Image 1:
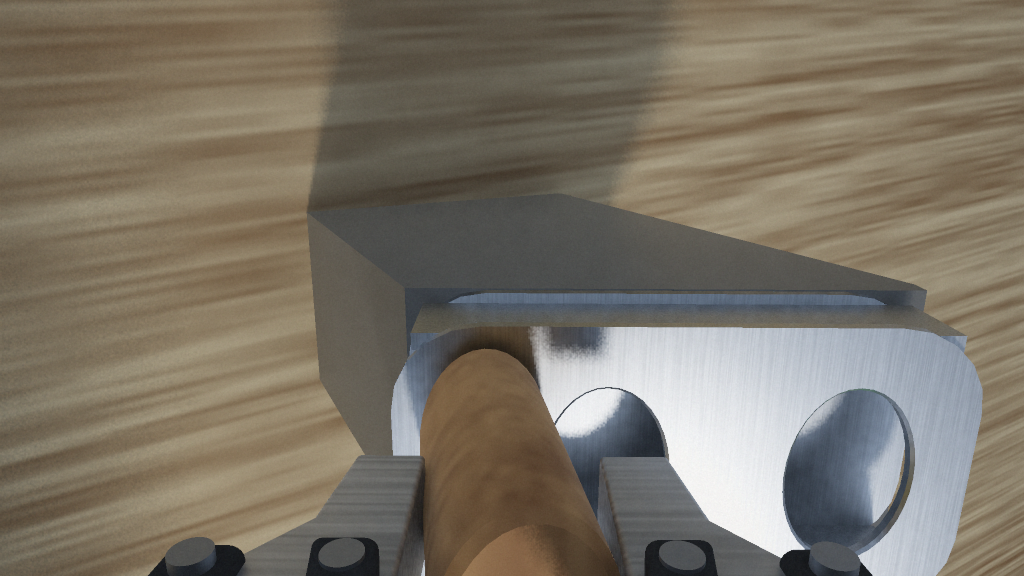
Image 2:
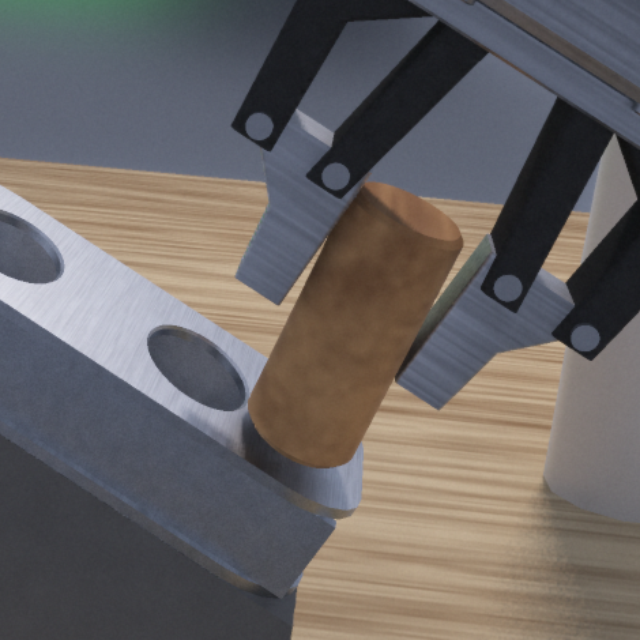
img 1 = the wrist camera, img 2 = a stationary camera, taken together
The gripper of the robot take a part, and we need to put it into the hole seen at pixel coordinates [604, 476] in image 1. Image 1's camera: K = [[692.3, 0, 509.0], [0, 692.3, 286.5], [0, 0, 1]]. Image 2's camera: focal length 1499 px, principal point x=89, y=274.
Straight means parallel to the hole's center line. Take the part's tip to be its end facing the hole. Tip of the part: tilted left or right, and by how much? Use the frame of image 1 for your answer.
Left by 9°
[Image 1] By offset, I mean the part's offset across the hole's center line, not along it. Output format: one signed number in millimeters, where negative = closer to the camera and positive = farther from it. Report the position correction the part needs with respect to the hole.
10.9
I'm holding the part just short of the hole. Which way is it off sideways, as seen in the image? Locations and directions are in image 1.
Left.
